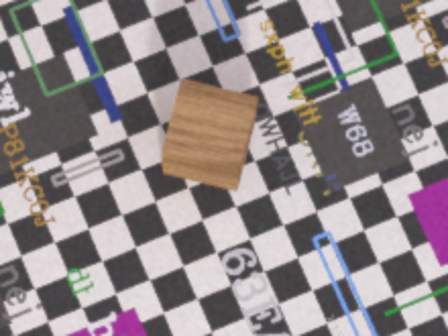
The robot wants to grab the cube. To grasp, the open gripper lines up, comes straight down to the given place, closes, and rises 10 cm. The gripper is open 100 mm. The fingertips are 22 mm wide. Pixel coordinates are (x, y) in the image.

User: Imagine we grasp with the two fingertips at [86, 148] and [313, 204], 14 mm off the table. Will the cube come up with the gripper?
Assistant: Yes.
